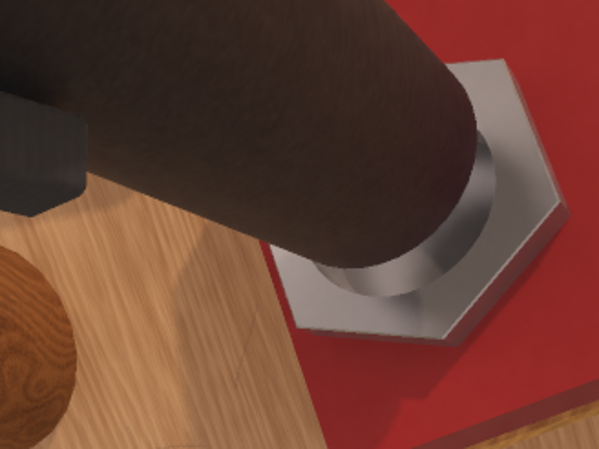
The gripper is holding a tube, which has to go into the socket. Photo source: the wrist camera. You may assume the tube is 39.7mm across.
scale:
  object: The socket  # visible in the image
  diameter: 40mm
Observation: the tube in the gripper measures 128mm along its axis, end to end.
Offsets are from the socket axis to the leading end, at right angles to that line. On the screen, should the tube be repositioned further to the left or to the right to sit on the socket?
It should be repositioned further to the left.
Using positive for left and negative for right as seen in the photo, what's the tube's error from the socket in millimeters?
-2.9 mm
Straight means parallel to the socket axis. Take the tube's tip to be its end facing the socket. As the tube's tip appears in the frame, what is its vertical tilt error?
Tip tilted up
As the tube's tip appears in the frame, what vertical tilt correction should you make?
Tip tilted down
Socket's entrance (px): (392, 201)
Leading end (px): (364, 161)
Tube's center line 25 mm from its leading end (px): (314, 128)
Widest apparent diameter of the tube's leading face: 236 px
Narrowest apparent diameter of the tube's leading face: 190 px
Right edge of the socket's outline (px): (495, 180)
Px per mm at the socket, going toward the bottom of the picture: 4.7
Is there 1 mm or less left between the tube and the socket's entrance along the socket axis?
No
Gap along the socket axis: 25.8 mm
